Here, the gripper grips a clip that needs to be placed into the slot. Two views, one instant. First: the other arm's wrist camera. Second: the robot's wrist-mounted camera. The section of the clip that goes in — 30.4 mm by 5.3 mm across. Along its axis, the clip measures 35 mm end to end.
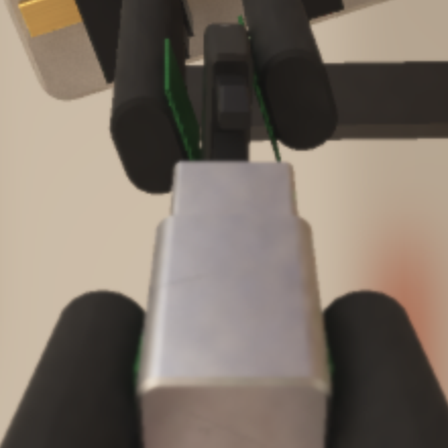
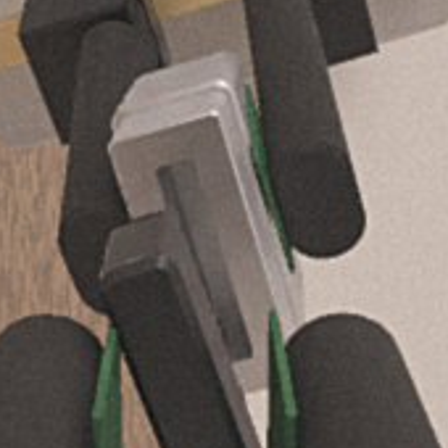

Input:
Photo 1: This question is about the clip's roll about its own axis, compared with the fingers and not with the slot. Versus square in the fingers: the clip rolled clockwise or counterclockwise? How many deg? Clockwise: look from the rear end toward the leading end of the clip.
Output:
19° counterclockwise

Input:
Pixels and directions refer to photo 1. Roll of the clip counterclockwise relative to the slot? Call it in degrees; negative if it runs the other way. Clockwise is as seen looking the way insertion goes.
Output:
2

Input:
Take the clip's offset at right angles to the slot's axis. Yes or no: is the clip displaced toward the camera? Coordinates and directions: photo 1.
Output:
Yes
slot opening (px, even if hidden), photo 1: (233, 287)
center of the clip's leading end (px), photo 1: (232, 187)
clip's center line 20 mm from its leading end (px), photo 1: (226, 139)
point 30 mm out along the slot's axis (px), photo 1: (233, 194)
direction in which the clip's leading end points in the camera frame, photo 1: [0.06, 0.55, -0.84]
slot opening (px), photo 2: (205, 265)
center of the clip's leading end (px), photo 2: (191, 313)
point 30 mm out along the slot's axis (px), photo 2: (194, 332)
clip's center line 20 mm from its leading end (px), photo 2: (191, 369)
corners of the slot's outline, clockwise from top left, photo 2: (153, 168), (193, 157), (255, 357), (217, 367)
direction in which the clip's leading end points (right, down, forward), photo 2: [-0.02, -0.32, 0.95]
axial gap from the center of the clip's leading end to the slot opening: 28.5 mm
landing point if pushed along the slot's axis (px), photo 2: (203, 251)
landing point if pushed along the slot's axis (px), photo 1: (232, 276)
